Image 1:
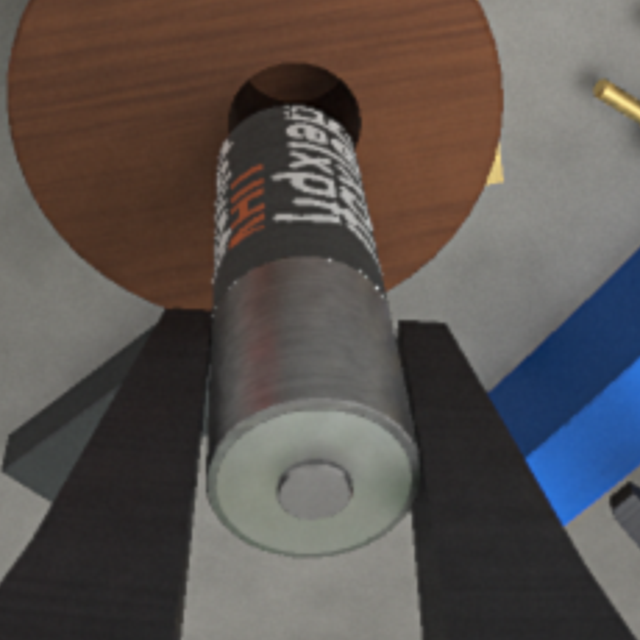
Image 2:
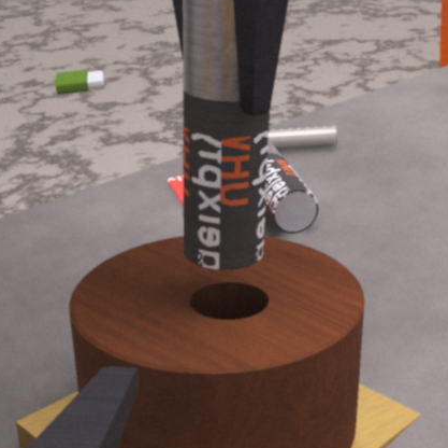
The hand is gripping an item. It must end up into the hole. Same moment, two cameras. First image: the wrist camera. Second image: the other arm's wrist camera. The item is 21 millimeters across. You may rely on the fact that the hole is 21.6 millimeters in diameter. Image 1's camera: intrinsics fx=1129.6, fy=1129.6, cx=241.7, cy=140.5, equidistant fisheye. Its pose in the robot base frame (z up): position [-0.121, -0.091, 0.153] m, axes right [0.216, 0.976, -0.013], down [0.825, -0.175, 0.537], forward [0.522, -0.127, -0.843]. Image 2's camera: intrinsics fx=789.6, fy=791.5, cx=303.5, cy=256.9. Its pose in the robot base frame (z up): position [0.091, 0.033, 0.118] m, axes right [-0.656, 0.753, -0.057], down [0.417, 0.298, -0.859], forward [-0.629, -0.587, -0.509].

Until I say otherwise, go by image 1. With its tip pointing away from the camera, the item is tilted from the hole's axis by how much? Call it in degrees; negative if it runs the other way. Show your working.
If it were straight, the item would be seen about 27° from end-on
It's seen about 26° from end-on
Its back end leans 27 - 26 = 1° closer to the camera, so its tip points farther from the camera
So: 1
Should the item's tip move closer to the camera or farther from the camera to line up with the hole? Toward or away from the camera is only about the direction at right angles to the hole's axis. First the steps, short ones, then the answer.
Image 1: tip at [287, 169], hole at [294, 124]
Image 2: tip at [223, 252], hole at [229, 300]
Let g be the gap along the axis, d the offset away from image 1's camera, and s the offset to the right in image 1
s ≈ -1.1 mm
In image 1 it looks 6.8 mm out along the axis: 0.42 g + 0.91 d + 0.01 s = 6.8
In image 2 it looks 12.6 mm out along the axis: 0.88 g - 0.25 d - 0.4 s = 12.6
Solving: g = 14.1 mm, d = 1.0 mm
So: closer
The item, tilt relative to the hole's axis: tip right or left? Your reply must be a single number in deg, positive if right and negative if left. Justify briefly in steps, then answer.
Tip at [287, 169]
50 mm back along its center line: [304, 366]
If it were straight, that would be at [285, 372]
The difference has a component of 19.1 px right
At about 9.0 px/mm, that's 19.1 / 9.0 = 2.1 mm
Its back end leans asin(2.1 / 50) = 2° that way, so its tip points left
So: -2
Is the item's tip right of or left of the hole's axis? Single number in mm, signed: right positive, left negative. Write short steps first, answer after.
Tip at [287, 169], hole at [294, 124]
Gap along the axis ≈ 14.1 mm
Pushed straight in, it lands at [287, 130]
Its miss has a component of 6.7 px left
Scale that way ≈ 6.22 px/mm
Offset = 6.7 / 6.22 = 1.1 mm
So: -1.1
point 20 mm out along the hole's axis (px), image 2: [228, 232]
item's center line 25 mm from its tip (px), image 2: [225, 163]
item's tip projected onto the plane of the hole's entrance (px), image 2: [224, 299]
